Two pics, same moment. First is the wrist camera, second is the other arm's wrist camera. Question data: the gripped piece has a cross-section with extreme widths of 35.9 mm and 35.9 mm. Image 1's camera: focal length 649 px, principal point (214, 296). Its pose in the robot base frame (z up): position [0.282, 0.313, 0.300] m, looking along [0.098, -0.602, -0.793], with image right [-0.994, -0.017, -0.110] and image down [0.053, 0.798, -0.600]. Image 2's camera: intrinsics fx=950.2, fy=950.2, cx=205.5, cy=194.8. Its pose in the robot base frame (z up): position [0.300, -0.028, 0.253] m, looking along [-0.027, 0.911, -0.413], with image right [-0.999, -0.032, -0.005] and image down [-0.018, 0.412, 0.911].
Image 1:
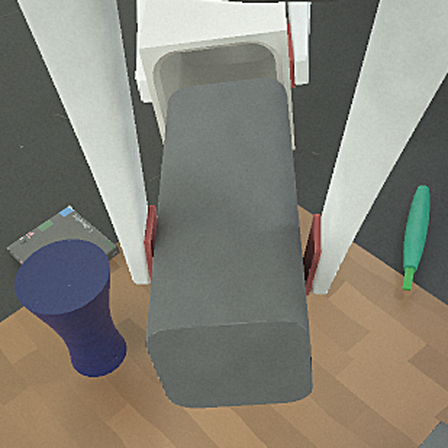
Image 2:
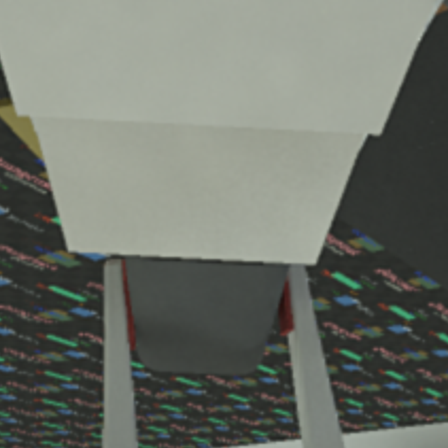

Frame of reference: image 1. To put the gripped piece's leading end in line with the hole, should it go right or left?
left

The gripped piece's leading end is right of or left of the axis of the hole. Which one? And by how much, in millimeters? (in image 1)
3.2 mm right

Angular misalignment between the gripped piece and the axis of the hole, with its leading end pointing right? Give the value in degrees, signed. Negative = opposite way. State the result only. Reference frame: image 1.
0

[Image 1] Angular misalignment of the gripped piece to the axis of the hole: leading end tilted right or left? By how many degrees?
0°

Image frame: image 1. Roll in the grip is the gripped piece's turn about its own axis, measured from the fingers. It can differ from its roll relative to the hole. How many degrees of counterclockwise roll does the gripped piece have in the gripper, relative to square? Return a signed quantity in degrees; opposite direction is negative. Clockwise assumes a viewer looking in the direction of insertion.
9

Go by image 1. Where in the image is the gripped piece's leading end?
(231, 131)

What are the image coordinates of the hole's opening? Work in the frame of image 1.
(221, 102)

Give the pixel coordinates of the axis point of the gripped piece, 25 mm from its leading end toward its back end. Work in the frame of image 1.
(232, 186)

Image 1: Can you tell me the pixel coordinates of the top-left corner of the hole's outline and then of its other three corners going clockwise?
(154, 59), (274, 44), (282, 141), (177, 152)

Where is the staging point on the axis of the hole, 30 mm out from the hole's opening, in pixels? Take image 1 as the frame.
(220, 163)

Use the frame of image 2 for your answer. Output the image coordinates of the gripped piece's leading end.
(211, 182)

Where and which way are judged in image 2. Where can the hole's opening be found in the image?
(197, 148)

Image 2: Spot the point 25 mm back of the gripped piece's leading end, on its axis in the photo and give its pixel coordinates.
(208, 229)

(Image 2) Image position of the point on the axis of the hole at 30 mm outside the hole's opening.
(194, 212)

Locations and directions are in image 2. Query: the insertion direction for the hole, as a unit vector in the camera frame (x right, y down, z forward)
[0.03, -0.42, -0.90]

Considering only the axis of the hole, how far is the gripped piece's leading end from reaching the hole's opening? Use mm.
15.0 mm

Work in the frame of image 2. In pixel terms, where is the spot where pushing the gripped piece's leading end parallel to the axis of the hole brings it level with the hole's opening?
(214, 148)

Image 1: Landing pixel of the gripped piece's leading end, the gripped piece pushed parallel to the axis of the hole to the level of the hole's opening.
(231, 102)

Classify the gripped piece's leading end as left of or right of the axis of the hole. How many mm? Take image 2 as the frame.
3.2 mm right

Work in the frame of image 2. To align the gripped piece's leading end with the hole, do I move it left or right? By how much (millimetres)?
3.2 mm left
